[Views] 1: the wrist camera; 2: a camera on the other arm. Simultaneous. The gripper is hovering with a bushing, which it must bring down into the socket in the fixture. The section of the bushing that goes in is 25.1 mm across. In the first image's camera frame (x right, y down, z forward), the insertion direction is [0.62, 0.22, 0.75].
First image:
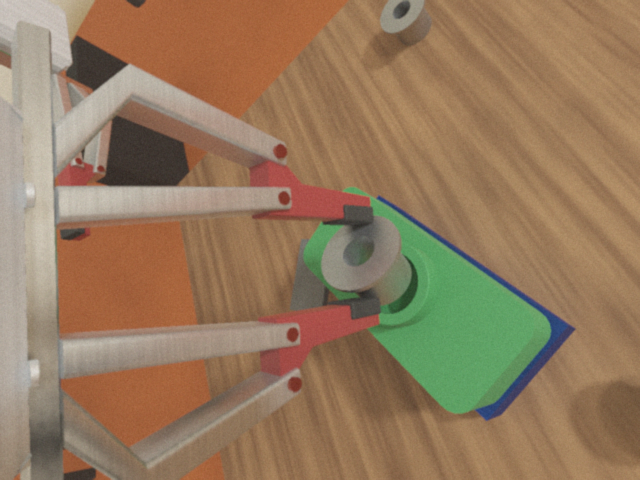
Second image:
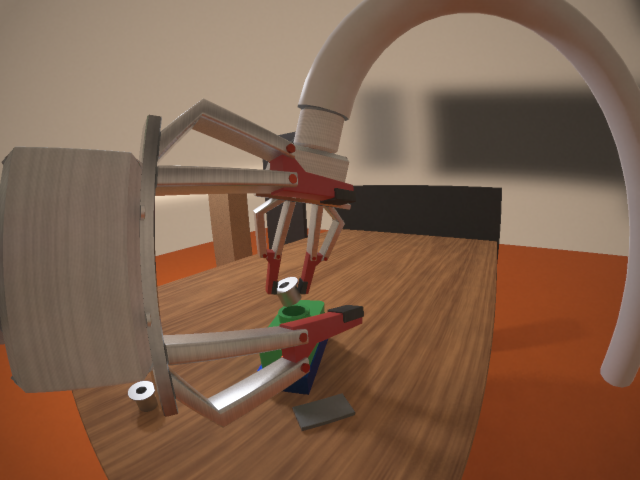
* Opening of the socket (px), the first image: [388, 282]
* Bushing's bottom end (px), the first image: [383, 278]
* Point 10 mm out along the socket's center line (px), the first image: [377, 279]
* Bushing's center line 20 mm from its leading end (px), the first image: [361, 254]
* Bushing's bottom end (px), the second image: [292, 300]
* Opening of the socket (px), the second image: [293, 310]
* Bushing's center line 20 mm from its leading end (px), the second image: [284, 286]
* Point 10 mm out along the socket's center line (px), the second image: [293, 303]
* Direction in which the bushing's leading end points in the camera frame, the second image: [0.37, 0.87, 0.32]
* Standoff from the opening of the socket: 12.2 mm
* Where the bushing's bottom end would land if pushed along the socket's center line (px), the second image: [292, 309]
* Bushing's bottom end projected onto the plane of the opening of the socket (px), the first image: [396, 282]

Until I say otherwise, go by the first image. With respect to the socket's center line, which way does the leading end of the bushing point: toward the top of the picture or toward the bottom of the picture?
Down

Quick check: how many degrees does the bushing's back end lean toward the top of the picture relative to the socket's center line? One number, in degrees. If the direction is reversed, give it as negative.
20

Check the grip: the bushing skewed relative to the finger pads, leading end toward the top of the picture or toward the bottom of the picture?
Down

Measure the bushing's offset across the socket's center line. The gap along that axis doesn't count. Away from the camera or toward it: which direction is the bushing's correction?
Away from the camera.

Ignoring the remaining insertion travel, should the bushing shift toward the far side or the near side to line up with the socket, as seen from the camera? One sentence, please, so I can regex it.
It should shift toward the far side.
